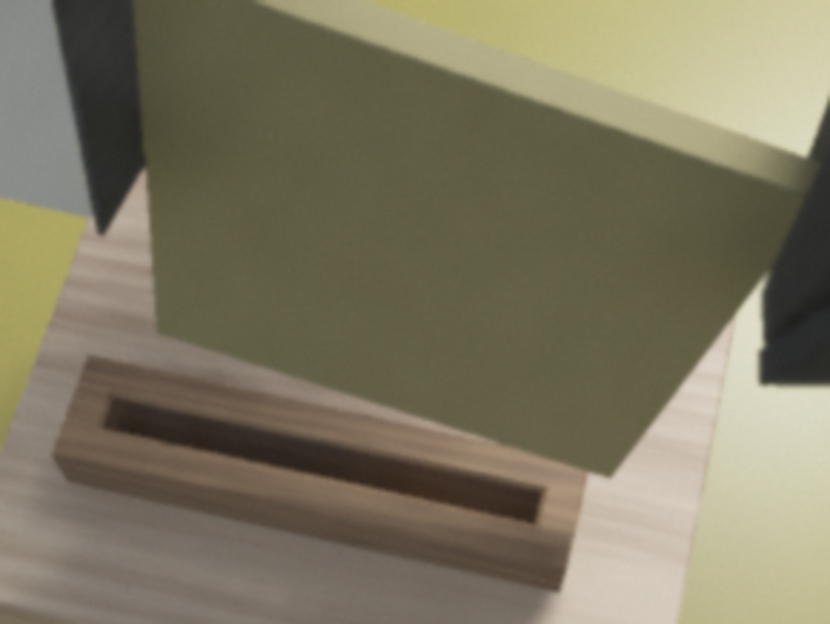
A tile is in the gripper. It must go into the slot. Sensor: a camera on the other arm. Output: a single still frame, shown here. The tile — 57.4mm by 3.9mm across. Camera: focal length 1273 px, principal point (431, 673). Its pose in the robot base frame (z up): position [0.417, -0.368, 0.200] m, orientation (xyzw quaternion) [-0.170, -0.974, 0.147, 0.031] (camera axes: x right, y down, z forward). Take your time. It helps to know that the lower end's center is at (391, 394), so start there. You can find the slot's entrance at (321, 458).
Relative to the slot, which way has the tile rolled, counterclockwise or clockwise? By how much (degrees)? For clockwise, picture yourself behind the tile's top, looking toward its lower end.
1° clockwise

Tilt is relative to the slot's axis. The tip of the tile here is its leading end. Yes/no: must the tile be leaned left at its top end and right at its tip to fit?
yes

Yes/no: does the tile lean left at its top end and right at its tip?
no

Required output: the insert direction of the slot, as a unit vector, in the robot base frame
[0.00, 0.00, -1.00]

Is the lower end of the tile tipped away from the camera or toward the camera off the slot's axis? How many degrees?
3° away

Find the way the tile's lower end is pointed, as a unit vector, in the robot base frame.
[0.14, -0.09, -0.99]

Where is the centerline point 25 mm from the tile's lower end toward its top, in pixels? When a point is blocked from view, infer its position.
(425, 282)

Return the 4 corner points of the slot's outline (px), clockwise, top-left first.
(112, 394), (543, 489), (535, 523), (101, 426)

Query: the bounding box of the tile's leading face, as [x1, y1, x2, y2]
[156, 306, 616, 480]

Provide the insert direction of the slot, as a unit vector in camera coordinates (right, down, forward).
[-0.01, 0.30, 0.95]

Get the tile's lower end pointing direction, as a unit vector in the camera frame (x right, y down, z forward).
[-0.17, 0.25, 0.95]

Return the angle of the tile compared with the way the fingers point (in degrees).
17

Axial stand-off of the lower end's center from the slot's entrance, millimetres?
12.9 mm

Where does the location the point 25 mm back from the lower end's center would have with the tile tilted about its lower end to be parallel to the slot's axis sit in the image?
(386, 271)

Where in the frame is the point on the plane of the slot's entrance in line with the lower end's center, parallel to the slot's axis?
(393, 444)
